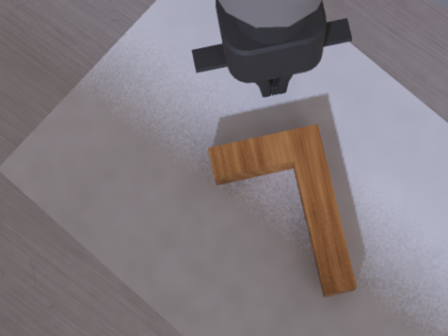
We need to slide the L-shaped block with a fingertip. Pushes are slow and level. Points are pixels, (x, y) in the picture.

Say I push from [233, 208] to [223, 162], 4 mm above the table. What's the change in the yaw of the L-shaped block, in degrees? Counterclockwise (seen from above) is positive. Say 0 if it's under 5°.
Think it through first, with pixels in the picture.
In the picture, it goes mostly up.
The center of mass is at [297, 193].
The push's line passes left of the center of mass.
Pushing up, left of the center of mass, turns it clockwise.
Answer: -14
